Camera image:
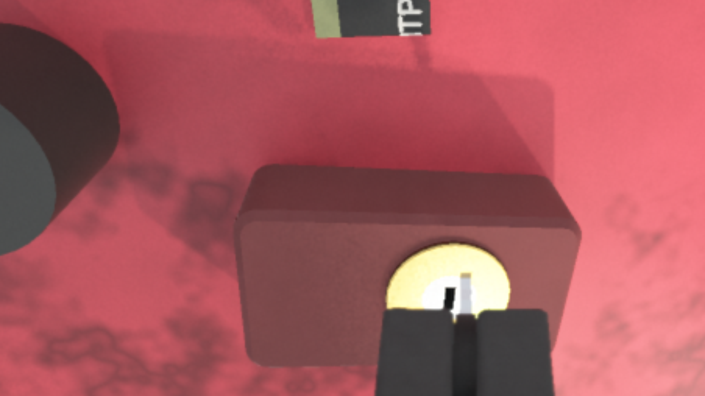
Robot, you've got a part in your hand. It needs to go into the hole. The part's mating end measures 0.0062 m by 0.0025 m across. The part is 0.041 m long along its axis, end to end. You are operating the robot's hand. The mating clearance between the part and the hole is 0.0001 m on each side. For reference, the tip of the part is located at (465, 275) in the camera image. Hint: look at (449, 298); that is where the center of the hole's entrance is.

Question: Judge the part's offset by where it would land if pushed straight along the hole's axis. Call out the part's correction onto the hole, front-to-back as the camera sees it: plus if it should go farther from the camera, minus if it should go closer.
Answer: +9.6 mm

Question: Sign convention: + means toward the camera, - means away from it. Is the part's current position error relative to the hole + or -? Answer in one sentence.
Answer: The error is +.

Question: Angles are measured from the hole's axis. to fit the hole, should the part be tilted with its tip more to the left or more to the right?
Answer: left

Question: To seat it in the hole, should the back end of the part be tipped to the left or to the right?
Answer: right

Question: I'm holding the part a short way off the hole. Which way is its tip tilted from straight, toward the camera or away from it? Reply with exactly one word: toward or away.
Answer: away

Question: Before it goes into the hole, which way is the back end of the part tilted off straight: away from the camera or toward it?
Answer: The back end is tilted 5° toward the camera.

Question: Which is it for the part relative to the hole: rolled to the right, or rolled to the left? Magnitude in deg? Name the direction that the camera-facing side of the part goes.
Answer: Left, 6°

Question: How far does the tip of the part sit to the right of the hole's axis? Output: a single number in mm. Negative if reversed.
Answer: 4.6

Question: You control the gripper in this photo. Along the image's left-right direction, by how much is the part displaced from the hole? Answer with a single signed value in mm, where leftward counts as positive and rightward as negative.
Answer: -4.6 mm

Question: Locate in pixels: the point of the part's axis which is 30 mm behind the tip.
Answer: (464, 371)

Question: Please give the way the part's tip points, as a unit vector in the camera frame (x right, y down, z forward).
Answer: [0.00, -0.47, 0.88]

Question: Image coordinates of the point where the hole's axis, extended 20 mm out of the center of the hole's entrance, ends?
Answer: (461, 359)

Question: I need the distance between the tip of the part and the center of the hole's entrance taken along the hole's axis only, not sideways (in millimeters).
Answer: 6.3 mm

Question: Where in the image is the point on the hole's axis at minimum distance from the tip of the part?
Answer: (452, 315)

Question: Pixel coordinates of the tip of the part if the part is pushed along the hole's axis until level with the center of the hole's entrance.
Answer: (461, 259)
